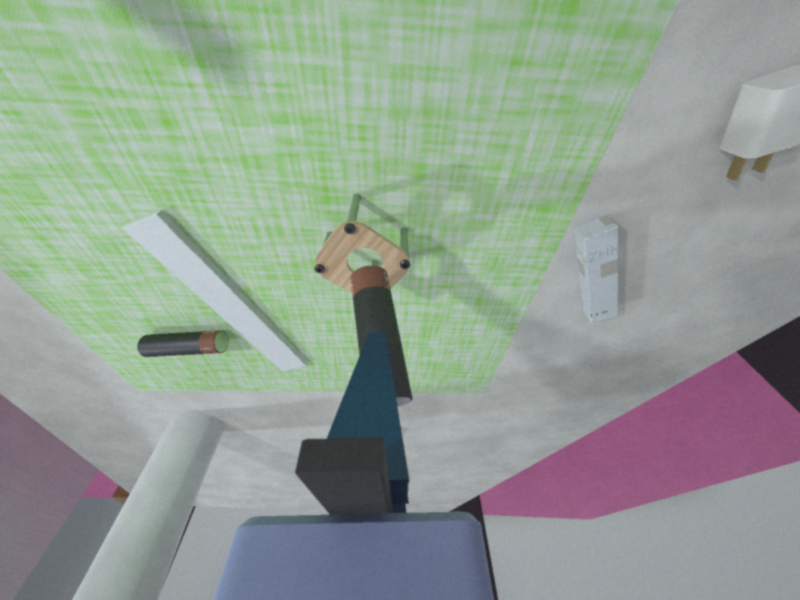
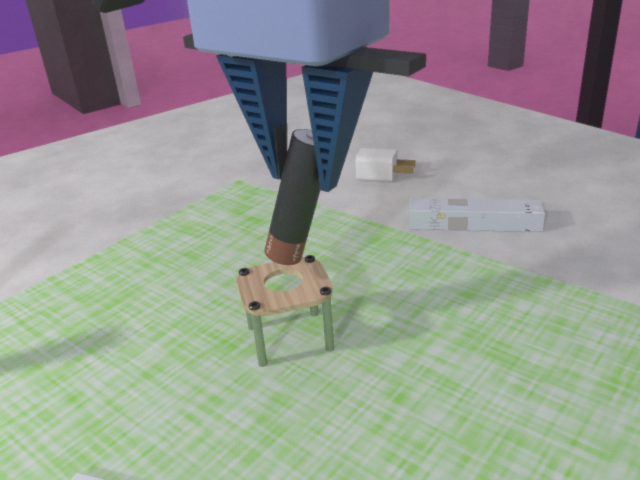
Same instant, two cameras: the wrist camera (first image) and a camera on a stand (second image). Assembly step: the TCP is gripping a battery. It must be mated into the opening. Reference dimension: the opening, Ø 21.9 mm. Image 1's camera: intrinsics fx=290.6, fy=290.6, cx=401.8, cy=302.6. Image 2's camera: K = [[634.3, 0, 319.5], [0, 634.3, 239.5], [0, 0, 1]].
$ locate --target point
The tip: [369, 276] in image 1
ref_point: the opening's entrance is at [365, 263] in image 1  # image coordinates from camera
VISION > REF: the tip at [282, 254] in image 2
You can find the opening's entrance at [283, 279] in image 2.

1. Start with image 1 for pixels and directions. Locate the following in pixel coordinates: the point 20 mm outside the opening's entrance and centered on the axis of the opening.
[362, 285]
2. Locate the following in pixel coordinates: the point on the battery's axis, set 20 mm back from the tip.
[373, 307]
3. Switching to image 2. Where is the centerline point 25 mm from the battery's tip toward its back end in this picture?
[292, 215]
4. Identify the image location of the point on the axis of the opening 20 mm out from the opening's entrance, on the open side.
[279, 249]
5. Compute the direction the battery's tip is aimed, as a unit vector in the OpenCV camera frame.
[-0.24, 0.83, 0.50]
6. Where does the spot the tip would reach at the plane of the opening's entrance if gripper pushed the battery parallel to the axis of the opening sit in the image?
[285, 276]
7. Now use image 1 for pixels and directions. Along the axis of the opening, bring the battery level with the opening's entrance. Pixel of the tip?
[370, 261]
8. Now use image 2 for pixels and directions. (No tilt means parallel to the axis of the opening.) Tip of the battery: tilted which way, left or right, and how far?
17° to the left
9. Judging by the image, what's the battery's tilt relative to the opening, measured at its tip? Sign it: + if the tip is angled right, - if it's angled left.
-17°
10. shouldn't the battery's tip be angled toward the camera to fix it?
yes
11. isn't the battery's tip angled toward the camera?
no
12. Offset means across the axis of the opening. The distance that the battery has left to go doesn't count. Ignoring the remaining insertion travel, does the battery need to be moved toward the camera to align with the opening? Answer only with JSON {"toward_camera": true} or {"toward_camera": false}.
{"toward_camera": true}
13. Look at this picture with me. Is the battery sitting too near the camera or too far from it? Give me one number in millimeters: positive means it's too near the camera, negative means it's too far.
-3.4 mm
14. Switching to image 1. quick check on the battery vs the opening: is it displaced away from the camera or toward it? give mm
toward the camera, 1.8 mm
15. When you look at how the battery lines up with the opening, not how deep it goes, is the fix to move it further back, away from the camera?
Yes
